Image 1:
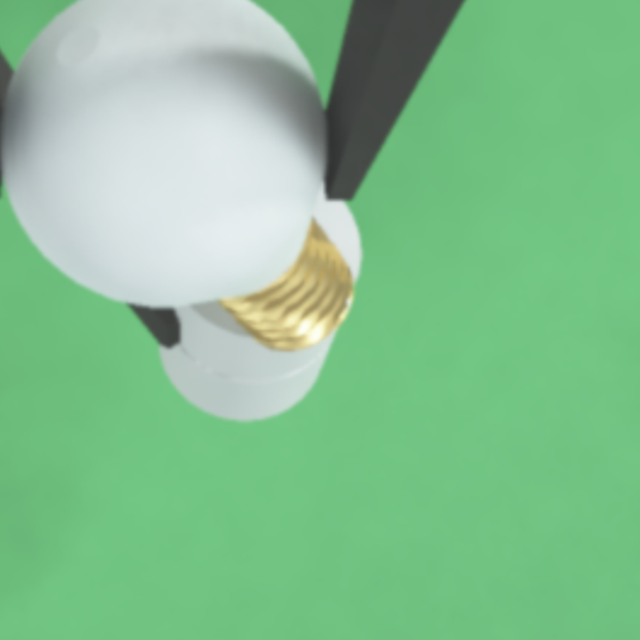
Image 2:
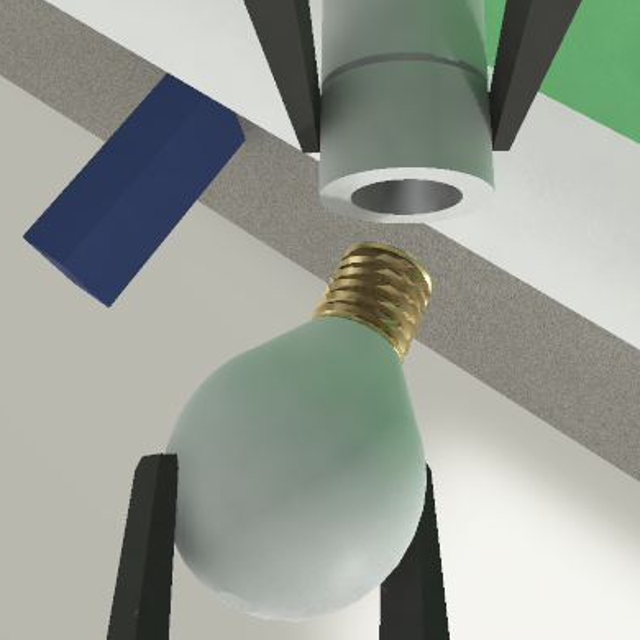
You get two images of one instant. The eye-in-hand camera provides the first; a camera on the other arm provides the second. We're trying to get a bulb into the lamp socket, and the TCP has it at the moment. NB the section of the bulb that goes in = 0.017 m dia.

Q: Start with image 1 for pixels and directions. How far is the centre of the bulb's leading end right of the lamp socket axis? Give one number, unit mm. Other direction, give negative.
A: 7.0
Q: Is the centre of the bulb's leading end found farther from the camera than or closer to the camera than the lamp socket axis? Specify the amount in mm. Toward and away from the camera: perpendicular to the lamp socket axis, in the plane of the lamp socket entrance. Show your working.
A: Image 1: leading end at (299, 298), lamp socket at (262, 246)
Image 2: leading end at (388, 271), lamp socket at (406, 198)
Let g be the gap along the axis, d the offset away from image 1's camera, and s the offset to the right in image 1
s ≈ 7.0 mm
In image 1 it looks -5.9 mm out along the axis: 0.43 g + 0.9 d - 0.04 s = -5.9
In image 2 it looks 12.8 mm out along the axis: 0.95 g - 0.21 d + 0.24 s = 12.8
Solving: g = 9.3 mm, d = -10.7 mm
Answer: closer, 10.7 mm
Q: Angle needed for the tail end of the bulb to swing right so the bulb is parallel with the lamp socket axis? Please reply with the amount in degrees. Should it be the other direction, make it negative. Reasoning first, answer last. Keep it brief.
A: Leading end at (299, 298)
50 mm back along its center line: (115, 87)
If it were straight, that would be at (358, 112)
The difference has a component of 245.4 px left
At about 9.4 px/mm, that's 245.4 / 9.4 = 26.1 mm
Its tail end leans asin(26.1 / 50) = 31° that way, so its leading end points right
Answer: 31
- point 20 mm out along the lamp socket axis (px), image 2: (409, 319)
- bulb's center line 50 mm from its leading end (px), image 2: (262, 546)
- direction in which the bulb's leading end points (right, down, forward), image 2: [0.35, -0.65, 0.67]
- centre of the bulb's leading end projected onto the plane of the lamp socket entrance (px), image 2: (387, 220)
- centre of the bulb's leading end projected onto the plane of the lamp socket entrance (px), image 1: (291, 323)
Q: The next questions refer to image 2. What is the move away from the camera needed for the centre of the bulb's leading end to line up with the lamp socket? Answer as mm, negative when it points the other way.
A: -12.3
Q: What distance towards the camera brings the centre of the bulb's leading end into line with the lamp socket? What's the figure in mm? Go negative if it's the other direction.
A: 12.3
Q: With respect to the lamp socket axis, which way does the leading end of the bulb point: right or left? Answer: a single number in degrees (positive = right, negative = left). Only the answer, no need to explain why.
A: 20
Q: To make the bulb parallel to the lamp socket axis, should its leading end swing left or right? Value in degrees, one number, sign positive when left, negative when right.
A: 20
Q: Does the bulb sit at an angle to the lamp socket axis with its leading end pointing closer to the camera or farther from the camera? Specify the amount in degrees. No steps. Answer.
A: farther, 25 deg
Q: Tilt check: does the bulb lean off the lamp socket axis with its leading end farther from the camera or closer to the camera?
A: farther
